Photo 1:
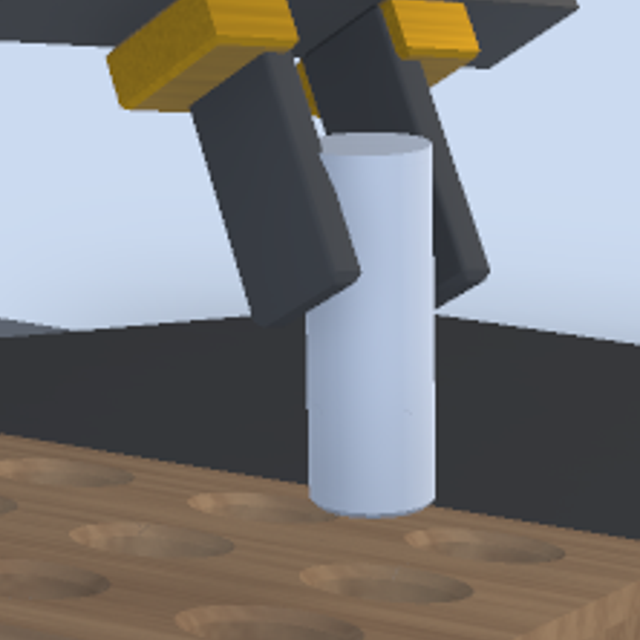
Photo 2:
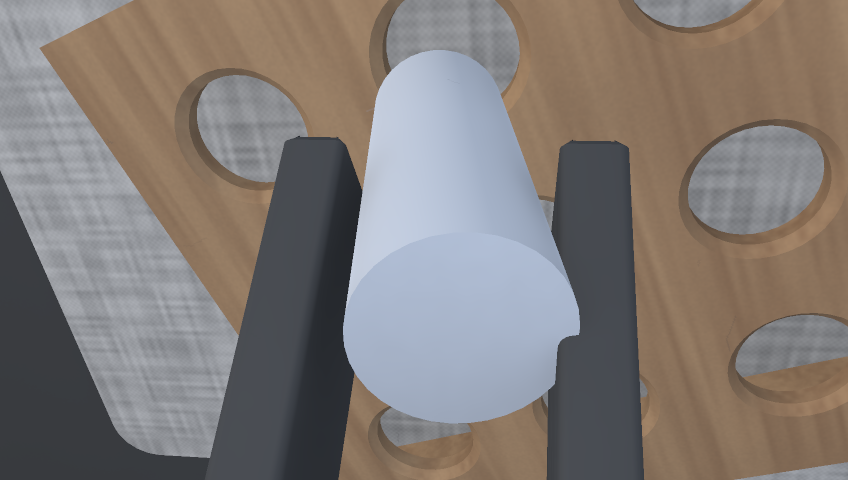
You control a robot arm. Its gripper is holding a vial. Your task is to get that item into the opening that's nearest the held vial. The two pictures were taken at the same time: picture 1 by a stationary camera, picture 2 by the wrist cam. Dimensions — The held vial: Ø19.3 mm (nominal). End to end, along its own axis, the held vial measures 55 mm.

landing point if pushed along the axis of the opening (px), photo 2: [447, 86]
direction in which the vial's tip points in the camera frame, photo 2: [-0.02, -0.49, 0.87]
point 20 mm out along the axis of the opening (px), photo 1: [396, 451]
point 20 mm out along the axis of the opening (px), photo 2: [432, 102]
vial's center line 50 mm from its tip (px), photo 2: [457, 298]
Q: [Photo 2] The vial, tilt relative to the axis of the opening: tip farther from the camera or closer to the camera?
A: farther
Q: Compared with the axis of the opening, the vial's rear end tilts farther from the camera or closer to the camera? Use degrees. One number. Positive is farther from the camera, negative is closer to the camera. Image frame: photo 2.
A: -5.2
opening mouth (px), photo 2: [448, 58]
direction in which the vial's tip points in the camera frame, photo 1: [0.03, 0.99, 0.16]
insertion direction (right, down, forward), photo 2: [0.14, -0.52, 0.84]
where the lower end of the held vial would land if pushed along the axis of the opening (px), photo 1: [366, 576]
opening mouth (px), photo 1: [386, 582]
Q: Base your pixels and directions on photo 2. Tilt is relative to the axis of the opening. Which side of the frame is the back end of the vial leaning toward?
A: Right
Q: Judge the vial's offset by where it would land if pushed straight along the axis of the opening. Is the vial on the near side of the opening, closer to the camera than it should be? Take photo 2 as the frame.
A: No
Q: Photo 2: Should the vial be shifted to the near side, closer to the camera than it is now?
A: Yes
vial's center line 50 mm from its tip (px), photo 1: [367, 179]
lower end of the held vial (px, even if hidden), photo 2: [438, 112]
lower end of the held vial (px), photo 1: [372, 500]
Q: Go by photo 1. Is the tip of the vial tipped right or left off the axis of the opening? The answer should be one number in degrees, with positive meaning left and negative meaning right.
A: -5.0
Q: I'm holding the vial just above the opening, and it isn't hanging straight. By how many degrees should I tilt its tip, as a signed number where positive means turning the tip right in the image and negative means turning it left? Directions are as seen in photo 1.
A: -5.0°
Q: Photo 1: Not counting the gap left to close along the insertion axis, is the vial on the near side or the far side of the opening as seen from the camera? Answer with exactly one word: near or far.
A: far
